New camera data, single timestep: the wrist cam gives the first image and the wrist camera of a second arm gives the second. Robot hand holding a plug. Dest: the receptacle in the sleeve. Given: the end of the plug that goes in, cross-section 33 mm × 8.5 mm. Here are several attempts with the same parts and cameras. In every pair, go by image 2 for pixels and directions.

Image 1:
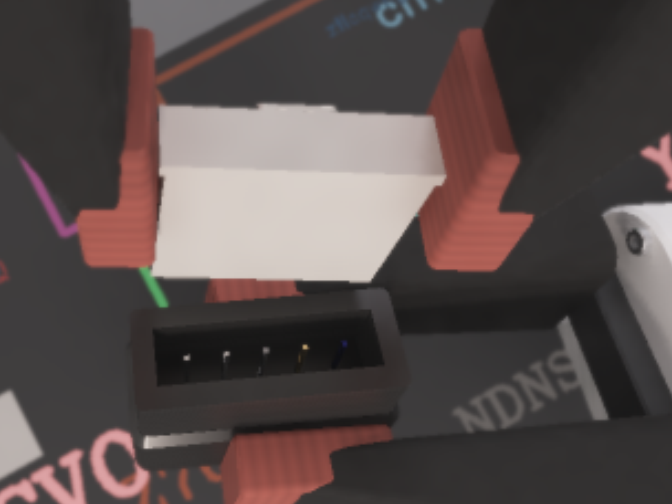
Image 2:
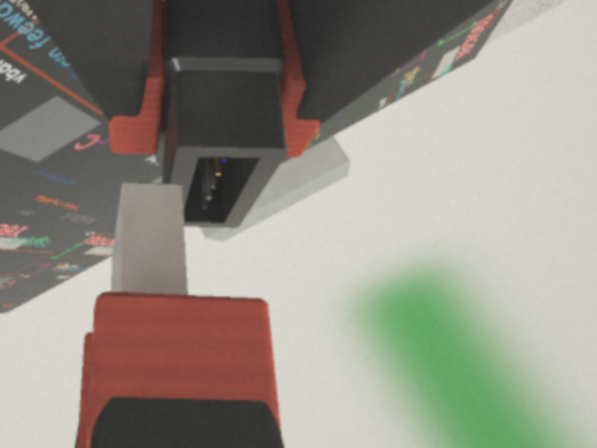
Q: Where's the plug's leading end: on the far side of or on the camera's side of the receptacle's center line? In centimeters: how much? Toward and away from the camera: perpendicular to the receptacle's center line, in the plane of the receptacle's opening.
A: 0.14 cm to the camera's side

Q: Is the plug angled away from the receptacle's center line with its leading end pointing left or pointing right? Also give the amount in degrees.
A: 2 degrees left

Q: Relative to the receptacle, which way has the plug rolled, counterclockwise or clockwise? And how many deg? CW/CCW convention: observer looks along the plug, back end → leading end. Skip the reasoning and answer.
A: 4 degrees clockwise

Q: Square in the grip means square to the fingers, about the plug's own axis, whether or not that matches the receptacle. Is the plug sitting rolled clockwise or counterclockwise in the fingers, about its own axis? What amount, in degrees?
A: 2 degrees counterclockwise
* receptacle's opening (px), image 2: (213, 195)
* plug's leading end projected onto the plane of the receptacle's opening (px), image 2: (141, 193)

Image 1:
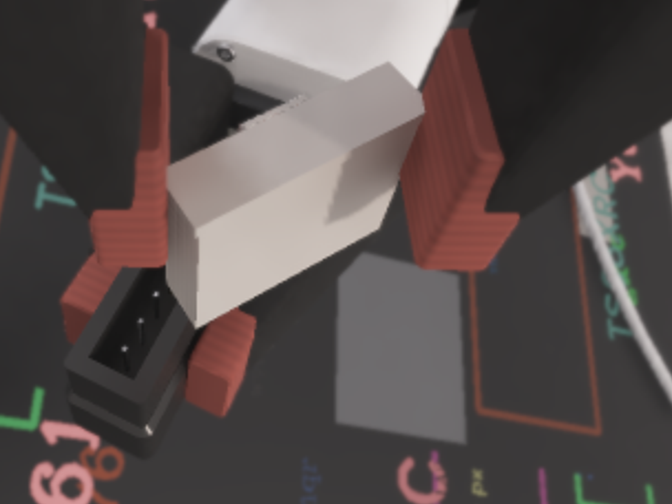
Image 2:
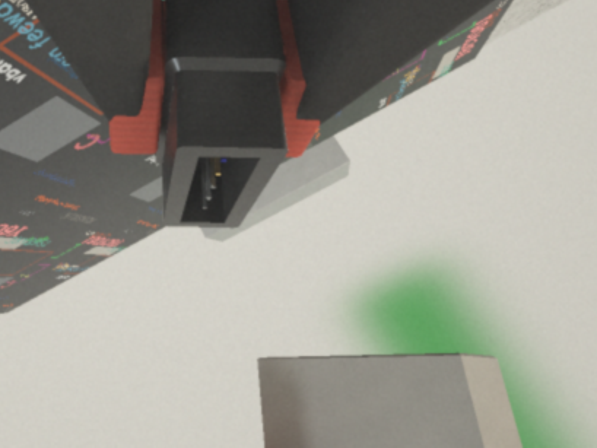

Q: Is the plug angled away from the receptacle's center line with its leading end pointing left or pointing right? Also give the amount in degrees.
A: 0 degrees

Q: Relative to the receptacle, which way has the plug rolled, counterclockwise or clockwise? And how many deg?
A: 33 degrees clockwise

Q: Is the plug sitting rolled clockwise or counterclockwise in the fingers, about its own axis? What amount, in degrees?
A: 31 degrees counterclockwise
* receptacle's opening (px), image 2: (213, 195)
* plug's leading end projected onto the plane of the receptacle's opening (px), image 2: (331, 193)

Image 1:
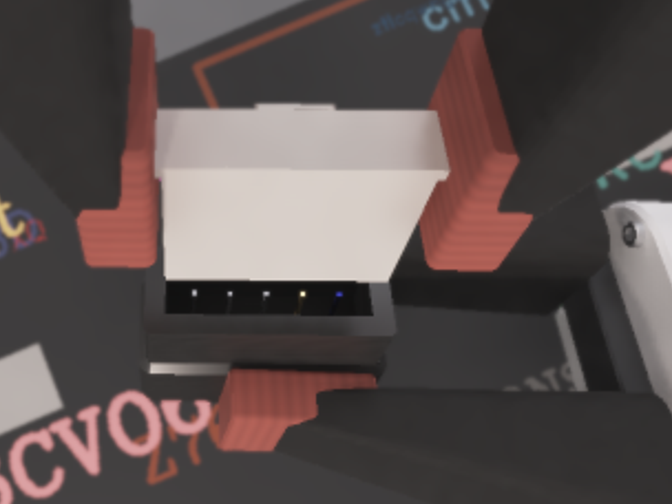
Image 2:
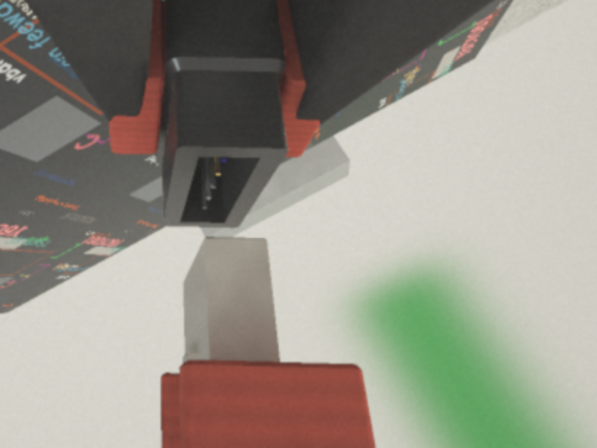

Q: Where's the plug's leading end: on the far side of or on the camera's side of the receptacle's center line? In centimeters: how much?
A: 0.00 cm

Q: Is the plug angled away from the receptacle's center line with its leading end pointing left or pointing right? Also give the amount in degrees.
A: 0 degrees

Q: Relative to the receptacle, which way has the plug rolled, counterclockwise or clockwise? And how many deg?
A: 0 degrees

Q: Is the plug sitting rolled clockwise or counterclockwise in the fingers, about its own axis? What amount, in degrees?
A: 0 degrees
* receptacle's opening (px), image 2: (213, 195)
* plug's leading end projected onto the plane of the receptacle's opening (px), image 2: (213, 195)
